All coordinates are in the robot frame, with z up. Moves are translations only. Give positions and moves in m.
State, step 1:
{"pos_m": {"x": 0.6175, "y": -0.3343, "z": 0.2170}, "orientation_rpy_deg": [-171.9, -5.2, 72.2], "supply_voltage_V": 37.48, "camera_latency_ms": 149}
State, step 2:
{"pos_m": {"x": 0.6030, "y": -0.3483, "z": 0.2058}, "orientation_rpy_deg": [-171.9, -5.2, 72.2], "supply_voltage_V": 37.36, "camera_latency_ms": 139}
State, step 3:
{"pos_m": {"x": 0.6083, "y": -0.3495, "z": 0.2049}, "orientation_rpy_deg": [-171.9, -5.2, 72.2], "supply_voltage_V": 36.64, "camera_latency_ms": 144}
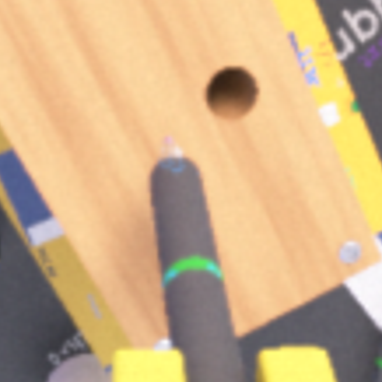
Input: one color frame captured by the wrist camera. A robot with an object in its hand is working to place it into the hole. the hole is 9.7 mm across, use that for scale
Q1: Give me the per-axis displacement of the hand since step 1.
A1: {"x": -0.0092, "y": -0.0152, "z": -0.0121}
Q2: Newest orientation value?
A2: [-171.9, -5.2, 72.2]
